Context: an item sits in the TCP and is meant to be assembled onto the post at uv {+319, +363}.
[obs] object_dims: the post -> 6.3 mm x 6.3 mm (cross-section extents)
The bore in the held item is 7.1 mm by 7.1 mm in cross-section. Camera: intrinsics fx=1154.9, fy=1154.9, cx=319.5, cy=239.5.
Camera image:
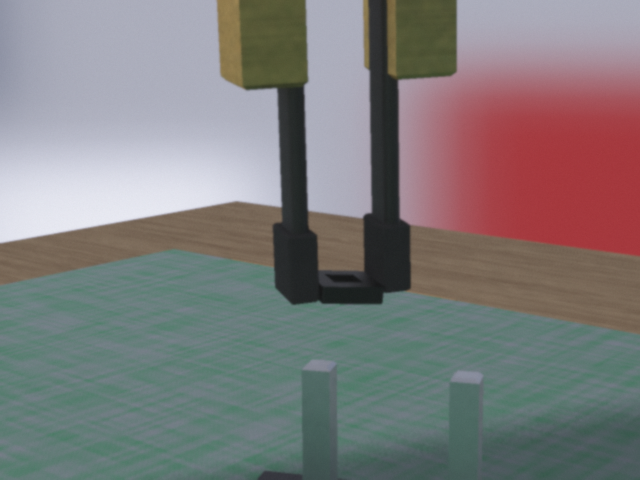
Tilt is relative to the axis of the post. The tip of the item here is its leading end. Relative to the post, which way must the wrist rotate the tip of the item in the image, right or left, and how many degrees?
Right, 6 degrees

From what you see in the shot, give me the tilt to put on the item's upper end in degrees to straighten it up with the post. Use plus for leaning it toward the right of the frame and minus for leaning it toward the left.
-6°

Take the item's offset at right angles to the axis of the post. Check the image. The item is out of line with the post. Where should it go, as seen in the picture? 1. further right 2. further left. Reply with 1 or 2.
2

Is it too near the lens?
No
